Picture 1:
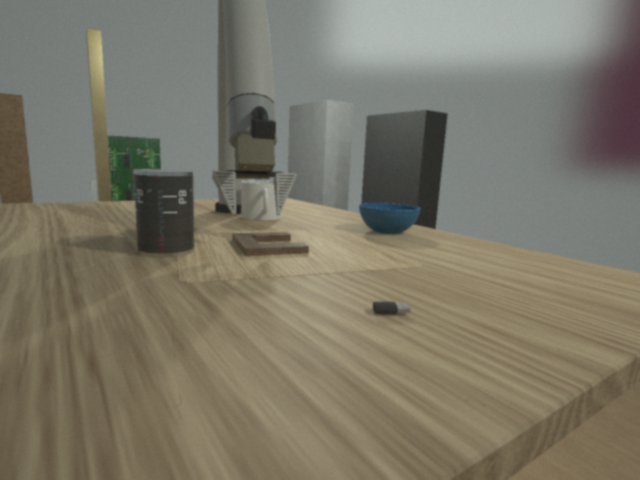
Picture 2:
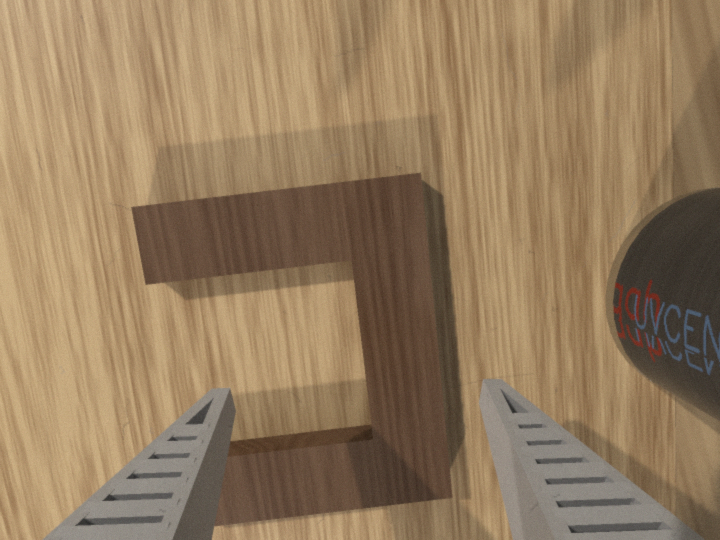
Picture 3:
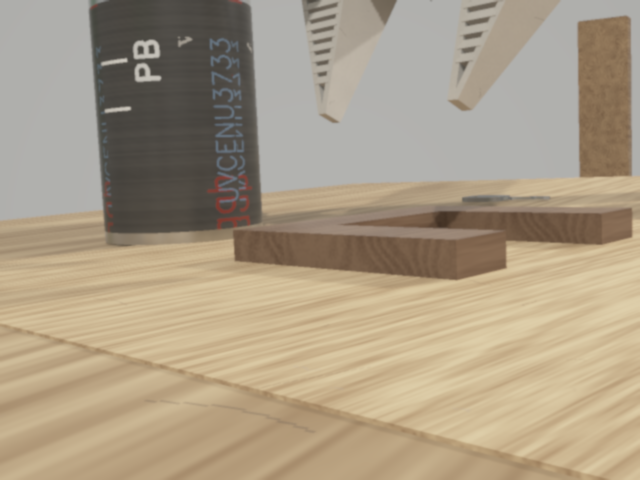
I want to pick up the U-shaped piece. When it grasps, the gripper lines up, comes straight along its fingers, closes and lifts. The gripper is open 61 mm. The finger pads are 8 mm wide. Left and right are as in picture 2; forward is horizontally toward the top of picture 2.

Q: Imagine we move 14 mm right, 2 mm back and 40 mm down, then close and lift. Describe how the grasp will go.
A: It's held firmly, and lifts cleanly.
